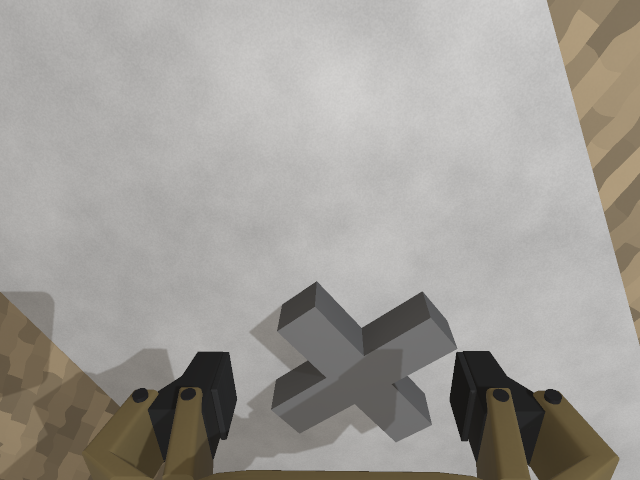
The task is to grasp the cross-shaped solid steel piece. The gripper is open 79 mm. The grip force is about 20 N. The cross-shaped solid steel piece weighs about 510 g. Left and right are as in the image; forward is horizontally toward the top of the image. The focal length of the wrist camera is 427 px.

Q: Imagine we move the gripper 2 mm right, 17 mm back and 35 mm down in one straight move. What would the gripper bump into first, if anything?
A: The cross-shaped solid steel piece
